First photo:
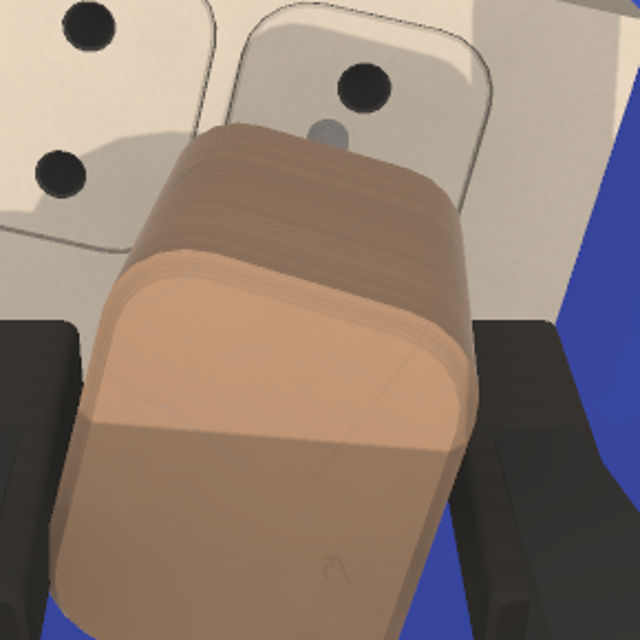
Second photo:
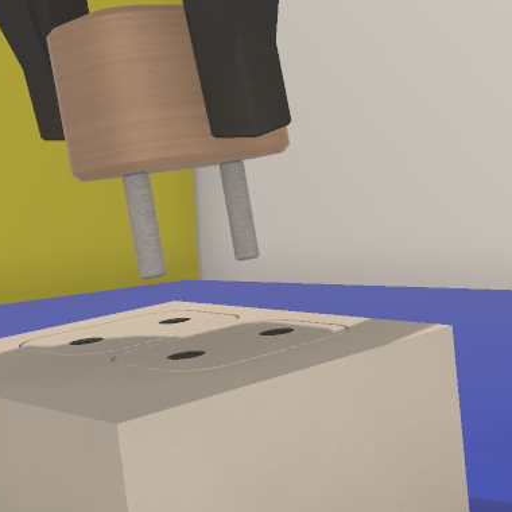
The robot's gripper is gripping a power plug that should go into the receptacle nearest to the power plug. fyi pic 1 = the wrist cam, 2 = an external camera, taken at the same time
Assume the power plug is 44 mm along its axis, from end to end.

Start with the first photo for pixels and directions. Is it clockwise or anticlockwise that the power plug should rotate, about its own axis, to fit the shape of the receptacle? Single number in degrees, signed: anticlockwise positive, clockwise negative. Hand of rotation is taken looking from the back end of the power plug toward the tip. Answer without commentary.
2
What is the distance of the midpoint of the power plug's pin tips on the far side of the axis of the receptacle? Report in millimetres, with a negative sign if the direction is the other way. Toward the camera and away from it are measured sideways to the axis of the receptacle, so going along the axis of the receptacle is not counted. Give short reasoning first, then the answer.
The first photo: tip at (305, 217), receptacle at (345, 162)
The second photo: tip at (202, 268), receptacle at (233, 343)
Let g be the gap along the axis, d the offset away from the first photo's camera, and s the offset to the right in the first photo
s ≈ -4.7 mm
In the first photo it looks 5.4 mm out along the axis: 0.41 g + 0.91 d + 0.04 s = 5.4
In the second photo it looks 13.7 mm out along the axis: 0.98 g - 0.14 d - 0.12 s = 13.7
Solving: g = 13.4 mm, d = 0.1 mm
Answer: 0.1
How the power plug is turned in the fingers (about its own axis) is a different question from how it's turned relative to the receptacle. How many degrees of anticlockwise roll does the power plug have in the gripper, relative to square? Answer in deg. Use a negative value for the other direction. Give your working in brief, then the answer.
Across its tip, its midline runs from (286, 211) to (324, 222)
Square in the fingers, that would run from (285, 215) to (324, 218)
So it's rolled about 14° clockwise
Answer: -14
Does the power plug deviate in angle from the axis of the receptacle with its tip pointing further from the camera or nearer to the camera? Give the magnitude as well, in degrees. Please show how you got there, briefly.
If it were straight, the power plug would be seen about 27° from end-on
It's seen about 26° from end-on
Its back end leans 27 - 26 = 1° nearer to the camera, so its tip points further from the camera
Answer: Further, 1°
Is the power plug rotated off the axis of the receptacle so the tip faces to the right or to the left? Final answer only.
Right
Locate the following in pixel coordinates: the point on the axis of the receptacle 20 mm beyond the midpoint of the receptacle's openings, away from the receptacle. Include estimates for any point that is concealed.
(351, 244)
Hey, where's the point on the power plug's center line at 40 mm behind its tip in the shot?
(254, 463)
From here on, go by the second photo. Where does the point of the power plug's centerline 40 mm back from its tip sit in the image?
(162, 40)
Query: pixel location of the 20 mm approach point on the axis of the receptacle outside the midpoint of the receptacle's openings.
(219, 230)
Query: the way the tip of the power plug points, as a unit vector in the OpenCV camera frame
[0.15, 0.99, 0.07]
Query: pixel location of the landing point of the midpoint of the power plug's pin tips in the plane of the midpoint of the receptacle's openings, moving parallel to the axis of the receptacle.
(211, 342)
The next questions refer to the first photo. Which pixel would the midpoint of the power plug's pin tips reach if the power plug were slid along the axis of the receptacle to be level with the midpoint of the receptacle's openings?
(305, 165)
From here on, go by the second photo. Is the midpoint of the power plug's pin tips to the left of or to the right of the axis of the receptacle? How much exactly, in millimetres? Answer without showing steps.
Left, 3.7 mm
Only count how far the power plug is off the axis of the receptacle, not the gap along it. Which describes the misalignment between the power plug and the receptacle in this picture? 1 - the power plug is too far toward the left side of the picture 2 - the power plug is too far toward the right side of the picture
1
